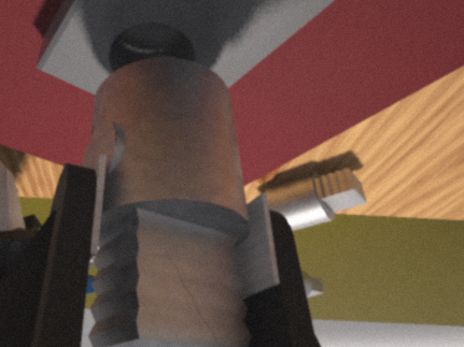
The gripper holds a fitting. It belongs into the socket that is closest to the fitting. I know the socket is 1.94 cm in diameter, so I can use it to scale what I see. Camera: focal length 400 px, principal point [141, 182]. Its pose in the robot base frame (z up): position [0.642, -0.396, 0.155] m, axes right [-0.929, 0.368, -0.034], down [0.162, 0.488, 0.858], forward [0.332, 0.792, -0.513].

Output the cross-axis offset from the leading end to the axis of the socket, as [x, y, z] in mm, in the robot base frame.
[1.5, -1.7, 0.0]
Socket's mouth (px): [151, 59]
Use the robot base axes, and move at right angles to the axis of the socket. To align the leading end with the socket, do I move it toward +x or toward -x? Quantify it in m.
+x, 0.001 m
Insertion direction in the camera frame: [0.03, -0.86, 0.51]
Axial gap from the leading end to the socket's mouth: 0.005 m
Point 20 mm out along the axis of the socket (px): [149, 129]
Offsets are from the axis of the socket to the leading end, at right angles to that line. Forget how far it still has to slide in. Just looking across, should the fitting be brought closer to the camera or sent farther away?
closer
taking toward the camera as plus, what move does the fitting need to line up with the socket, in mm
+1 mm
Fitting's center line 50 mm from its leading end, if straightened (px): [157, 310]
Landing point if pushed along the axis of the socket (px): [160, 63]
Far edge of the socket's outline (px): [151, 90]
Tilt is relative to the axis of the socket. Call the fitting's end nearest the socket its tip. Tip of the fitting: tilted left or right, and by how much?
Left by 2°
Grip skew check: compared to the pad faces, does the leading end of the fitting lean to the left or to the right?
Left
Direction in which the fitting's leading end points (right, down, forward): [0.00, -0.87, 0.50]
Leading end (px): [160, 78]
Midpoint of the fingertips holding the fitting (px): [169, 195]
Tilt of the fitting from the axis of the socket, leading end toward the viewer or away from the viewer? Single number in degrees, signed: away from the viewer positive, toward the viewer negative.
-1
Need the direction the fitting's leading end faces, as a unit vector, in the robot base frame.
[0.03, -0.03, -1.00]
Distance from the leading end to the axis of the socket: 0.002 m
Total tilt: 2°
